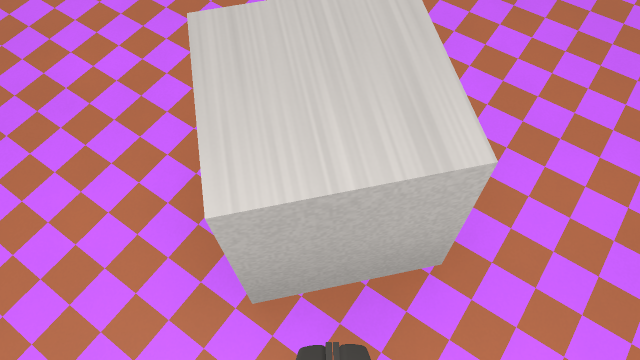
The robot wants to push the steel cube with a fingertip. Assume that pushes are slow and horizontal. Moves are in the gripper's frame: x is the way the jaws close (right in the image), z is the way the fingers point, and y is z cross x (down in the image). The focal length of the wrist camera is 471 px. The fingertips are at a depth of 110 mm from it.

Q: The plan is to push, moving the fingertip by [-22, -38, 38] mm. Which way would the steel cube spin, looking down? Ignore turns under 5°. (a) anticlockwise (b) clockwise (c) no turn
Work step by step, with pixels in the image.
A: The push goes from [332, 358] to [249, 165].
In the image, it goes mostly up.
The center of mass is at [326, 151]. Projected to the push's height, it's at [326, 160].
The push's line passes left of the center of mass.
Pushing up, left of the center of mass, turns it clockwise.
Answer: b

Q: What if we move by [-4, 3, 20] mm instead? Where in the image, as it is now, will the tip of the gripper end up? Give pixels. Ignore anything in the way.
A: [318, 321]

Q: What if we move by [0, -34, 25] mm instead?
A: [326, 188]

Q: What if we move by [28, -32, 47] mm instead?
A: [416, 173]
